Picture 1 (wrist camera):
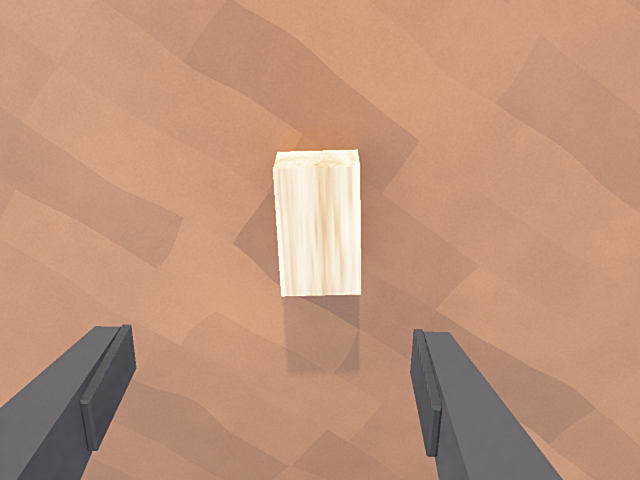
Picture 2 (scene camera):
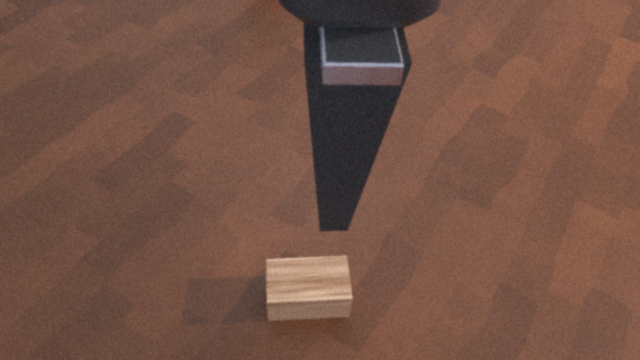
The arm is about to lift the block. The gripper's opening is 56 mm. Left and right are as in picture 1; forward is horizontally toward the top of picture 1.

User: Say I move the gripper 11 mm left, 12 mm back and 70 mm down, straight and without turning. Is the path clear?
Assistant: Yes.
